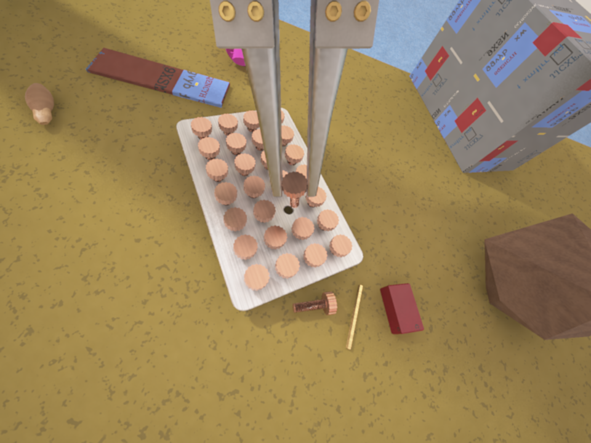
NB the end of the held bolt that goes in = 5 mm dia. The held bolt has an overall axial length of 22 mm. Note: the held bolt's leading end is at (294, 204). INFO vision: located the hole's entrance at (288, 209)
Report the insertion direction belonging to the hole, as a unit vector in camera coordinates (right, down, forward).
[-0.21, 0.43, 0.88]

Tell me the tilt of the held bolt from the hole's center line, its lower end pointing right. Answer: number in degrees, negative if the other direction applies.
10.3

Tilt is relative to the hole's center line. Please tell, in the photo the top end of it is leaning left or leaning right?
left

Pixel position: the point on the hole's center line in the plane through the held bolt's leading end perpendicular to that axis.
(294, 196)

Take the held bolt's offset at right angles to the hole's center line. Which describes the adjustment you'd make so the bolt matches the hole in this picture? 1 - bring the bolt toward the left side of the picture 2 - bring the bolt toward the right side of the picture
1

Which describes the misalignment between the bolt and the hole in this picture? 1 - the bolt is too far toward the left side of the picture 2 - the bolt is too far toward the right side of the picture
2

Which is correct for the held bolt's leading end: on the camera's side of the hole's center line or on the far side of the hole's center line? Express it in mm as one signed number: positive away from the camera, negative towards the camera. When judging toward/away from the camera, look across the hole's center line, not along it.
-4.3

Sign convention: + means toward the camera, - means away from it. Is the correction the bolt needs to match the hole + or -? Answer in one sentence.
The correction is -.

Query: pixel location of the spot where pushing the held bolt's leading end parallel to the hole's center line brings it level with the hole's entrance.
(289, 216)

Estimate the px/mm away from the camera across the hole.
1.5

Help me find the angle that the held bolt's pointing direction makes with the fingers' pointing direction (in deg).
33.4°

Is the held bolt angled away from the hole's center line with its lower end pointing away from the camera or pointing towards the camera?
away

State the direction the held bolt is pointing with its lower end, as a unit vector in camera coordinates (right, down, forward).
[0.00, 0.38, 0.92]
